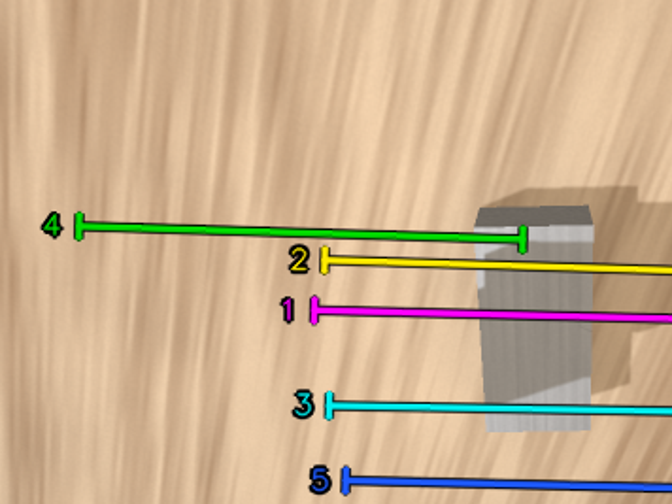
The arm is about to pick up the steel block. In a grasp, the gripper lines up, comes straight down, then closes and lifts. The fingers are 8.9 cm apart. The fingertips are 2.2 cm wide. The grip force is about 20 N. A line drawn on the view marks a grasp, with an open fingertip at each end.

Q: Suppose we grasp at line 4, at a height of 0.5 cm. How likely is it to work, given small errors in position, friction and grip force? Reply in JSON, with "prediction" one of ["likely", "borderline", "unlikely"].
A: {"prediction": "unlikely"}
